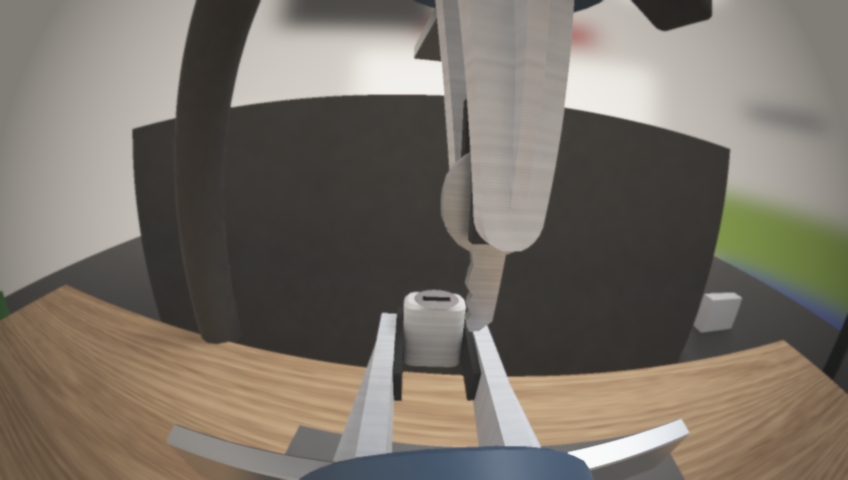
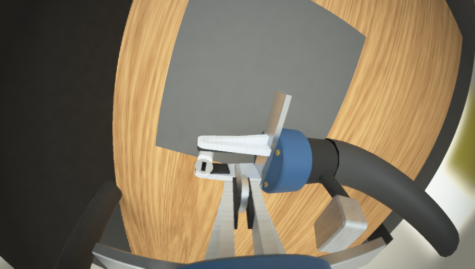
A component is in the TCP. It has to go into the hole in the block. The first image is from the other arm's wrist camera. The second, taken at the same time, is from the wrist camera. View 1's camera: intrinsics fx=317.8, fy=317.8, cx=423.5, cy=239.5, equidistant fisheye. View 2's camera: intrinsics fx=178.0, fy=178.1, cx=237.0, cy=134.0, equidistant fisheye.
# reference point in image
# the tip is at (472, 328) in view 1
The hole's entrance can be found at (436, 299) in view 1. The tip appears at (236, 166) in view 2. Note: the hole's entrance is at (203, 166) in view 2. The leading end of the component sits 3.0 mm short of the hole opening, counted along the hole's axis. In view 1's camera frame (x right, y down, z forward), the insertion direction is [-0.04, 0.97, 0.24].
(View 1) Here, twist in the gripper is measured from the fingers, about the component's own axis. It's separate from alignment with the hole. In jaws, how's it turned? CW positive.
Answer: +7°

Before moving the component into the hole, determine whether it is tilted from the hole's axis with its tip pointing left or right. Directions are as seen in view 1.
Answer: left

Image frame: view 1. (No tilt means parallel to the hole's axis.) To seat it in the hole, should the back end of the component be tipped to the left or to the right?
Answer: left

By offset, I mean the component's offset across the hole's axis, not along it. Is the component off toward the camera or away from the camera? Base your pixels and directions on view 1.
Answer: toward the camera

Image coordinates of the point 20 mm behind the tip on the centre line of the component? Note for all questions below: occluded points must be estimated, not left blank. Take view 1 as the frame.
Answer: (486, 250)

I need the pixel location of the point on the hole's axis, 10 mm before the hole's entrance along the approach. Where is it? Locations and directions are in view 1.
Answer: (438, 268)

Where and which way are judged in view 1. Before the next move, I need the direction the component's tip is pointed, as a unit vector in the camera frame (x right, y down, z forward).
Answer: [-0.10, 0.95, 0.28]

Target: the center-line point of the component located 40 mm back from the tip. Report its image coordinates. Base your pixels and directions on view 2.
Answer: (242, 203)

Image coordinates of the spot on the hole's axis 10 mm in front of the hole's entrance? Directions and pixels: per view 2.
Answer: (202, 174)

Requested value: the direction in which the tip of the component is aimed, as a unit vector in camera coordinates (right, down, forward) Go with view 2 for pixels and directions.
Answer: [-0.10, -0.37, 0.93]

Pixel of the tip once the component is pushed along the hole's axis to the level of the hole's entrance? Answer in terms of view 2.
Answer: (236, 164)

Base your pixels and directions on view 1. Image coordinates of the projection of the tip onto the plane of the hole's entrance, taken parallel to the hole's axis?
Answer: (471, 338)
